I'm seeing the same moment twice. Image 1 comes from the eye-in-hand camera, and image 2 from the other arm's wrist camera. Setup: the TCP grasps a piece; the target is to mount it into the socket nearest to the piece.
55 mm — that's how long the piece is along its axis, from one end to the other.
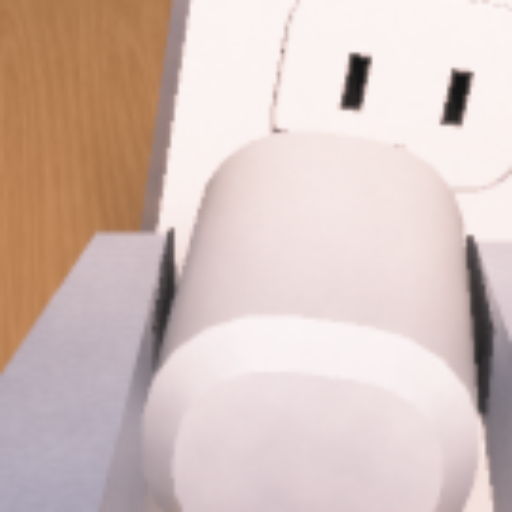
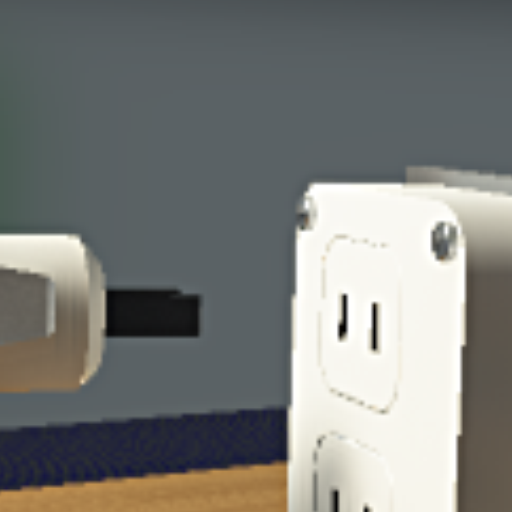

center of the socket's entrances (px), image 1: (406, 90)
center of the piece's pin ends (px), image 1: (336, 161)
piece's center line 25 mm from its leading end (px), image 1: (325, 276)
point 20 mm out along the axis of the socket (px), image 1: (418, 161)
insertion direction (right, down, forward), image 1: [-0.02, -0.40, 0.92]
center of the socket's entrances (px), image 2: (358, 322)
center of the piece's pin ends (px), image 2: (190, 312)
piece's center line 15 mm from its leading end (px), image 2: (93, 312)
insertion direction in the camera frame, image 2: [0.88, 0.00, 0.48]
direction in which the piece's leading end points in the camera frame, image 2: [0.91, 0.01, 0.42]
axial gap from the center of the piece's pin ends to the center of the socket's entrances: 24.6 mm
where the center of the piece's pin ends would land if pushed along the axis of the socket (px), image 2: (335, 310)
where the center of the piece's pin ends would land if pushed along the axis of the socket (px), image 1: (331, 73)
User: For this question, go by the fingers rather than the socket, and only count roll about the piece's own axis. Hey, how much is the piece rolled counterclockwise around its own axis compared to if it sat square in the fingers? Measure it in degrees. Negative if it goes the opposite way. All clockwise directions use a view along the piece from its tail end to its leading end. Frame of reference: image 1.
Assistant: -5.5
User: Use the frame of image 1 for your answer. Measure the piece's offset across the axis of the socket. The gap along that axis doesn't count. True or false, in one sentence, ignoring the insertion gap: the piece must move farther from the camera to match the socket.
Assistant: True, it must move farther from the camera.
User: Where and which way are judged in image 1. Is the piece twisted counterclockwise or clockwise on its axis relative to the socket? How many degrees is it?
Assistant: 2.4° counterclockwise
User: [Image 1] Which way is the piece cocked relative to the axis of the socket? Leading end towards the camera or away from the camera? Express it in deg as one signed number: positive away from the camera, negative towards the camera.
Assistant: 1.1
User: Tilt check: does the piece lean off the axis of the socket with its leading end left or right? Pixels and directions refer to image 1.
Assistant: right
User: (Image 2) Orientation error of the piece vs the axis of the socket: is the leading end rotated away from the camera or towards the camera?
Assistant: towards
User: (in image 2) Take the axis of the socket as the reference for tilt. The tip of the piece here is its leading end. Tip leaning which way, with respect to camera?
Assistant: Toward the camera.
